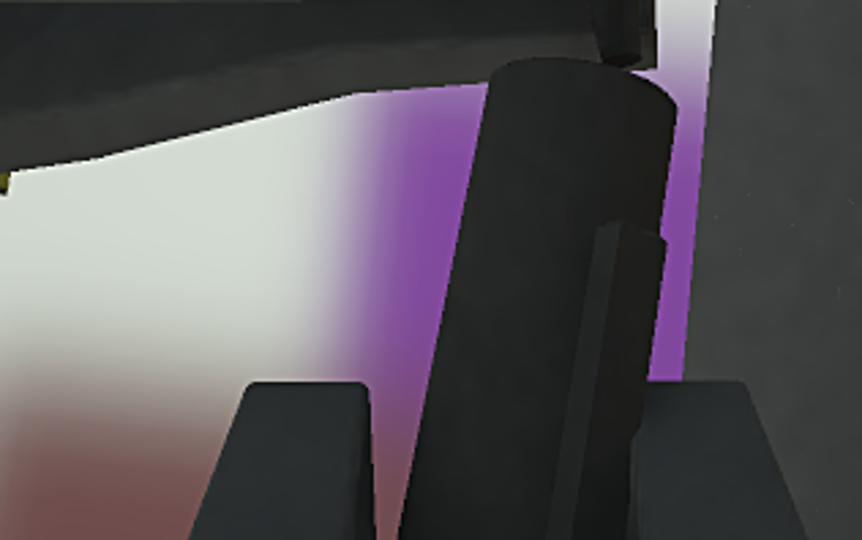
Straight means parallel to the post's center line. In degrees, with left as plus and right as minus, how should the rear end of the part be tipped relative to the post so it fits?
-18°
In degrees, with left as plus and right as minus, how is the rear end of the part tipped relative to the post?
+18°
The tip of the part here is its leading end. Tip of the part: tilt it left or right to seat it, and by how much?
Left by 18°
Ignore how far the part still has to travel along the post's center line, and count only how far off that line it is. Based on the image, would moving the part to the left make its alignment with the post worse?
Yes
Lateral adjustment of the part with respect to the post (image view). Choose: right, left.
Right
